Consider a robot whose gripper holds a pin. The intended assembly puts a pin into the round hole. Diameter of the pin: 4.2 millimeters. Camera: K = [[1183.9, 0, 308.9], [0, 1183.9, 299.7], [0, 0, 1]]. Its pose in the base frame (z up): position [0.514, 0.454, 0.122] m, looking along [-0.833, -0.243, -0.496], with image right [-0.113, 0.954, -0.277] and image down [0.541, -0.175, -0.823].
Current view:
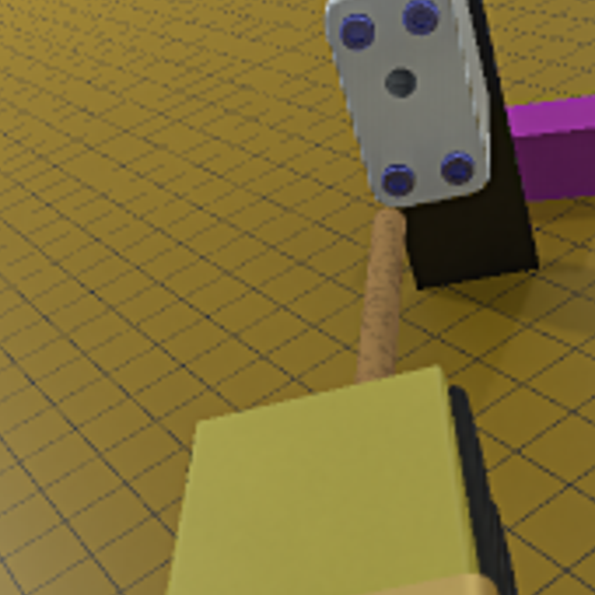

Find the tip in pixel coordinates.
(389, 222)
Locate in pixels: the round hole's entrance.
(401, 82)
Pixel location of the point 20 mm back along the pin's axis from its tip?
(381, 314)
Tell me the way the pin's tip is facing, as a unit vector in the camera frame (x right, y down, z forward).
[0.10, -0.58, 0.81]
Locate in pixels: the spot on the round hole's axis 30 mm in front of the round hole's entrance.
(390, 170)
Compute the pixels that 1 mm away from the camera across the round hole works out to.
6.1
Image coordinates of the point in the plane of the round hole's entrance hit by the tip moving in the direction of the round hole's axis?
(403, 99)
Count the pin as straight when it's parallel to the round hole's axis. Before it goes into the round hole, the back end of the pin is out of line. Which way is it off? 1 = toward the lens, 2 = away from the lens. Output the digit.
2
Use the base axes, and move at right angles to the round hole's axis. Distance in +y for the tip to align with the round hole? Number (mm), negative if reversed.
0
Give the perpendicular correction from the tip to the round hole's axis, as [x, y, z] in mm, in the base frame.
[0.0, 0.3, 2.8]
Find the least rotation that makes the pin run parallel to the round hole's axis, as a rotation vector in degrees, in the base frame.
[0, -3, 0]
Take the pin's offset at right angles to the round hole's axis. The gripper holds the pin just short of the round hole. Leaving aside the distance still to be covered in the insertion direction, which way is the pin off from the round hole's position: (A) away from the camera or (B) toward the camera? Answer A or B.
A
